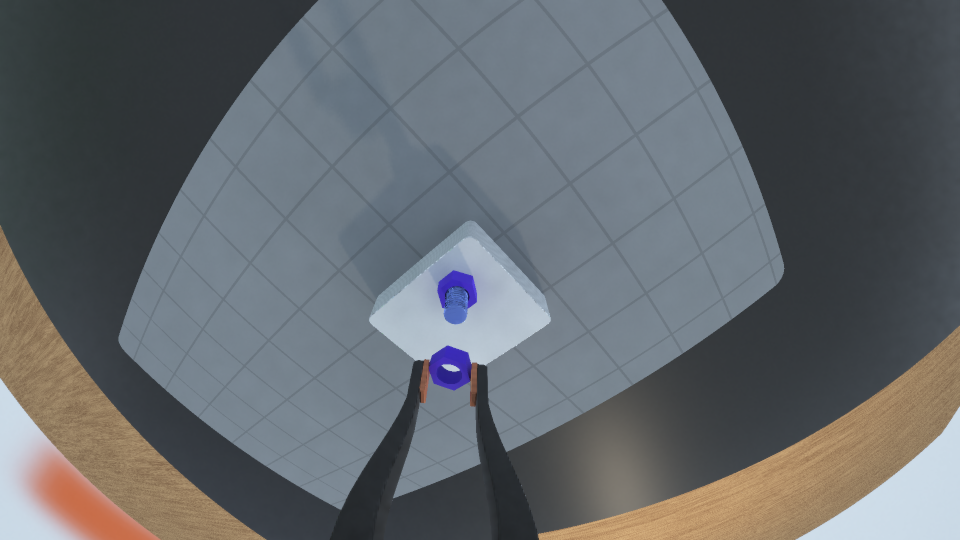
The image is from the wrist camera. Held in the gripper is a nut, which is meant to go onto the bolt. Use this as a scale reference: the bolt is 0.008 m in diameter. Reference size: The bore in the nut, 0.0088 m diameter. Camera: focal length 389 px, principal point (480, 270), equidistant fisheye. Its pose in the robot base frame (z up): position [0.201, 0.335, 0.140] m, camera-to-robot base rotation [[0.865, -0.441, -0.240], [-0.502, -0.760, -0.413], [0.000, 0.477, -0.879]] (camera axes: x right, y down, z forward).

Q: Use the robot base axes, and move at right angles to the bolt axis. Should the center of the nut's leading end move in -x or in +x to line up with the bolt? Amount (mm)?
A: +x, 9.3 mm
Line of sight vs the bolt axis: 35.4°
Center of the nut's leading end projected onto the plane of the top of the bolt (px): (453, 352)
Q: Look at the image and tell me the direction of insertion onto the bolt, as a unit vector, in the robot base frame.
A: [0.00, 0.00, -1.00]
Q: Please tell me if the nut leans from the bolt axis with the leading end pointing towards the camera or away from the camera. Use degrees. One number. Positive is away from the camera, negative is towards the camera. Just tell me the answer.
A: 2.4
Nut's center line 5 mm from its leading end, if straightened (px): (451, 371)
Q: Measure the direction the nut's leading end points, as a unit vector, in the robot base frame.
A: [0.07, -0.10, -0.99]
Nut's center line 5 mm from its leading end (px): (450, 370)
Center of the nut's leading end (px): (452, 361)
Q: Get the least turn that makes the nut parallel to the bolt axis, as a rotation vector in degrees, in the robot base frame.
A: [6, 4, 0]
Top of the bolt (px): (455, 315)
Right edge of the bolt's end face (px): (466, 316)
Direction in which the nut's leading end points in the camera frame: [0.11, -0.43, 0.90]
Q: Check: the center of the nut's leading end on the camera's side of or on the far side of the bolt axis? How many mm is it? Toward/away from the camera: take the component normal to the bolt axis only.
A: Far side, 16.2 mm
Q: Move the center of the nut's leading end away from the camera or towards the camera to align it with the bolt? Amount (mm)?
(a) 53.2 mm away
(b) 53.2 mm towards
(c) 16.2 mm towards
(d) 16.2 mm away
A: c
